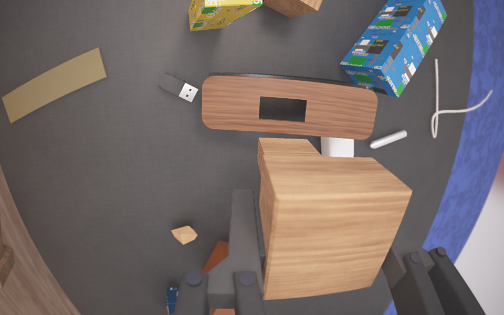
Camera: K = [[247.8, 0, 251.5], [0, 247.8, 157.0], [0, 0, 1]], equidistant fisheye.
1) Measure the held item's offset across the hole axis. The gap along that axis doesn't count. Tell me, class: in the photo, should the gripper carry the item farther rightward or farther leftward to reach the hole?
It should carry it farther rightward.

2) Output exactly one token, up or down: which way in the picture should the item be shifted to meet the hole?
up

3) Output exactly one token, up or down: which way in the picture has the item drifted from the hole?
down

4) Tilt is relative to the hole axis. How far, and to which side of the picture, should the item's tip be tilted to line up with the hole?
6° to the right
